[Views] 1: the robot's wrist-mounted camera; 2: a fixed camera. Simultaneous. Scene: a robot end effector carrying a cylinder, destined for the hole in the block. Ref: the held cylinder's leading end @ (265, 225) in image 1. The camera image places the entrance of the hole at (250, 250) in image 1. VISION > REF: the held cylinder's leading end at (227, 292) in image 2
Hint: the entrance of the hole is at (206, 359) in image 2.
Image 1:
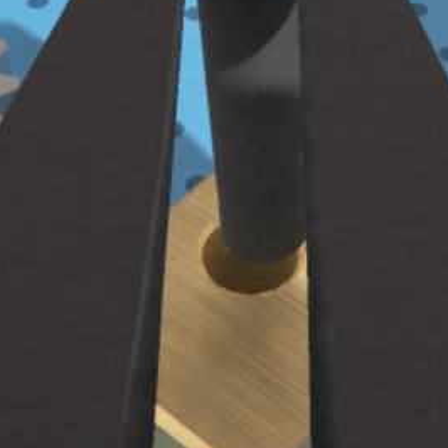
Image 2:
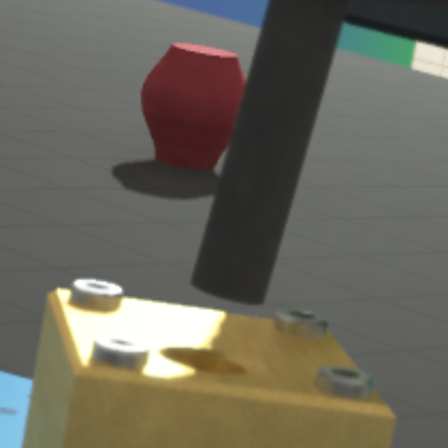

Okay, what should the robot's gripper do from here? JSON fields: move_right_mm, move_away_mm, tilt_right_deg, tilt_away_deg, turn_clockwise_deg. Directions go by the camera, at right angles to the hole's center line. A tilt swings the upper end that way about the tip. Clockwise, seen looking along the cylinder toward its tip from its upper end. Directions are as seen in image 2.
{"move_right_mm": -1.0, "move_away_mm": -3.4, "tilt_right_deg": -5, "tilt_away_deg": 0, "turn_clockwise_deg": 0}

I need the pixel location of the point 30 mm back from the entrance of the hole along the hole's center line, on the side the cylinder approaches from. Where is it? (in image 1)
(256, 42)

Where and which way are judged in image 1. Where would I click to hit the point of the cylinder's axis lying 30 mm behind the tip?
(250, 15)

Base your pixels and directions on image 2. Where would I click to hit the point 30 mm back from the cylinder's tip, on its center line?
(294, 51)

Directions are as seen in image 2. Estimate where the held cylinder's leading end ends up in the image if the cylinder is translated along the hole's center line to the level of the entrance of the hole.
(215, 354)

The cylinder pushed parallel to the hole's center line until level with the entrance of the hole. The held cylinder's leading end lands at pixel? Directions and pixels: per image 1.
(263, 275)
